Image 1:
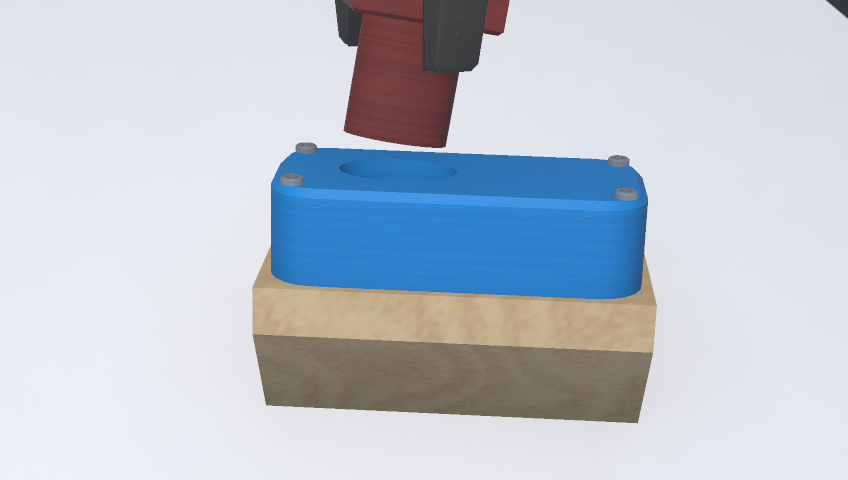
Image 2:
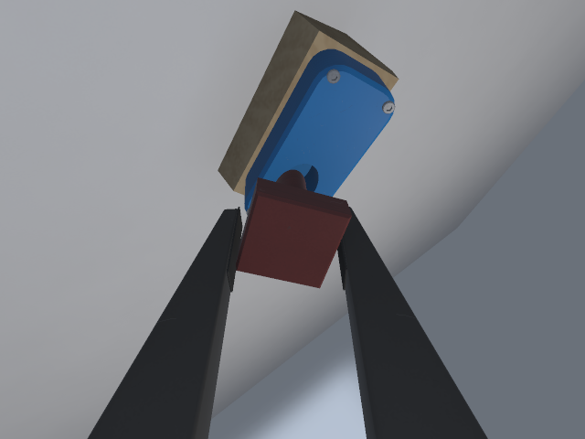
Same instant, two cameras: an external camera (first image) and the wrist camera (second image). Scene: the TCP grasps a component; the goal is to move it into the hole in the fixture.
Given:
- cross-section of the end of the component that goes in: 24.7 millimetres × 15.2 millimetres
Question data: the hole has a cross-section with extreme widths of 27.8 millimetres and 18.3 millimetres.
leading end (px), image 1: x=394, y=138
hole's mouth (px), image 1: x=398, y=169
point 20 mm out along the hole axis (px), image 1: x=400, y=86
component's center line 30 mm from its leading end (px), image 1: x=416, y=12
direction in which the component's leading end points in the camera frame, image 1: [-0.17, 0.96, 0.21]
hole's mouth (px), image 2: x=296, y=187
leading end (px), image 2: x=288, y=193
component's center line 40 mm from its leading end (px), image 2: x=290, y=241
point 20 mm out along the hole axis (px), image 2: x=300, y=213
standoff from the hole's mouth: 6.4 mm
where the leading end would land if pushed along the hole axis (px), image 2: x=287, y=185
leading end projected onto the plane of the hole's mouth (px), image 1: x=394, y=164
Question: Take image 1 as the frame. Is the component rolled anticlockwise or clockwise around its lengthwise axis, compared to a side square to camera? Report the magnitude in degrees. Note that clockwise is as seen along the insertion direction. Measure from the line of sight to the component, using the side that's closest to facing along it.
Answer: anticlockwise, 9.6°
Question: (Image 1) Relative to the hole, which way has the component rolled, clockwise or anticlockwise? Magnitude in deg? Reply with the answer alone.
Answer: anticlockwise, 11.4°
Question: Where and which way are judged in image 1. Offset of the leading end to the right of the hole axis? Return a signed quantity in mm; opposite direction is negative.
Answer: -0.9
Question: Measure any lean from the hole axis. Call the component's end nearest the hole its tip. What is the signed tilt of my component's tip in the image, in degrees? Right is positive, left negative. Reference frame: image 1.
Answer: -8.5°
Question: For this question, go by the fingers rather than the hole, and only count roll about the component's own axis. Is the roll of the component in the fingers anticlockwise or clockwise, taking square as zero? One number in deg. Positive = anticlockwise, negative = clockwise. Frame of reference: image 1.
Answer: -18.2
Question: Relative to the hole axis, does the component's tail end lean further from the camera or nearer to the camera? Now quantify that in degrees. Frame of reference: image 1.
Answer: further, 6.3°
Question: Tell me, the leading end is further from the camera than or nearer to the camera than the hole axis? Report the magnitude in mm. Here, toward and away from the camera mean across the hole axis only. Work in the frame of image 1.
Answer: further, 4.4 mm
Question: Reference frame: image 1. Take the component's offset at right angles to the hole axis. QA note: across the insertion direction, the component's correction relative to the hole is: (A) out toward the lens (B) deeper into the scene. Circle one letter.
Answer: A
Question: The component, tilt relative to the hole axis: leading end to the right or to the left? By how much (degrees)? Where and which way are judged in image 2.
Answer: right, 1.0°
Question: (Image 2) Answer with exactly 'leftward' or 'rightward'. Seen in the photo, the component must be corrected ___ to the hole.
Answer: rightward
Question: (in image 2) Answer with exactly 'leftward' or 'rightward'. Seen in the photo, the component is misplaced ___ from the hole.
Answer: leftward
